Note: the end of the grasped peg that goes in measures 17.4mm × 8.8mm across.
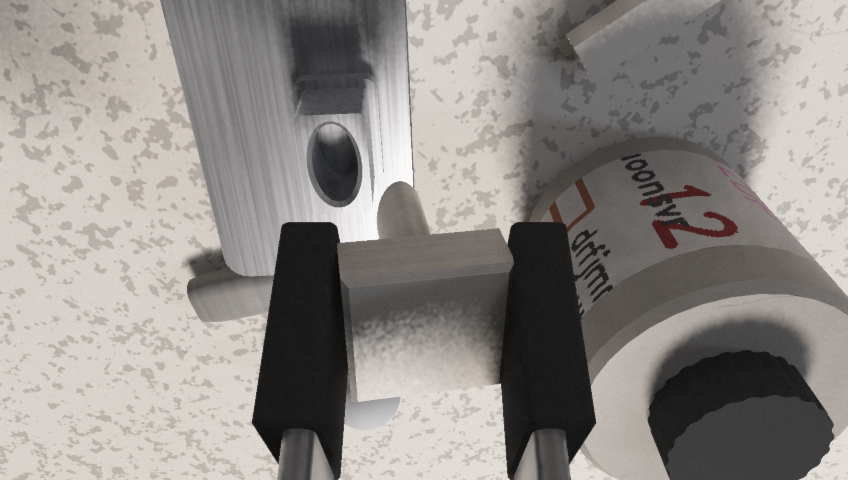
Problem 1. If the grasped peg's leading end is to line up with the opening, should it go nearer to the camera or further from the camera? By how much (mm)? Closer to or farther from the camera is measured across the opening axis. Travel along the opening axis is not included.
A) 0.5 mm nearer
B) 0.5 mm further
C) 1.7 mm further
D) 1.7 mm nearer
D
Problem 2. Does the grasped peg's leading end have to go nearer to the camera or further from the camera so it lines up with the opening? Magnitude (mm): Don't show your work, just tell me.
1.7 mm nearer
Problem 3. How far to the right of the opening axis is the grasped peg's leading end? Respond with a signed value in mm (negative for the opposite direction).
+13.5
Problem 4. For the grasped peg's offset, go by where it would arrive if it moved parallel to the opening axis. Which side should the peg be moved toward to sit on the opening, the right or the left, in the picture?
left
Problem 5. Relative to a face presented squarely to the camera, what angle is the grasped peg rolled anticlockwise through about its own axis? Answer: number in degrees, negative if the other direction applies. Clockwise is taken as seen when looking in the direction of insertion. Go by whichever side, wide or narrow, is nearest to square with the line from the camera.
-11
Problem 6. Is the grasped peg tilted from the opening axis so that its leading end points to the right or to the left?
Left
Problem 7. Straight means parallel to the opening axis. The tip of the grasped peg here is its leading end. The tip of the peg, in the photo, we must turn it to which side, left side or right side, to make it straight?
right
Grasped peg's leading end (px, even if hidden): (399, 220)
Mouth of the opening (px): (334, 166)
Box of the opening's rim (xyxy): [311, 126, 357, 203]
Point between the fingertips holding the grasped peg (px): (424, 268)
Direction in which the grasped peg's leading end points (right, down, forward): [-0.16, -0.56, 0.81]
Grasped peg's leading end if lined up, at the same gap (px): (327, 206)
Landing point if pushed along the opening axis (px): (399, 179)
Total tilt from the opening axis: 8°
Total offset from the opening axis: 13.6 mm
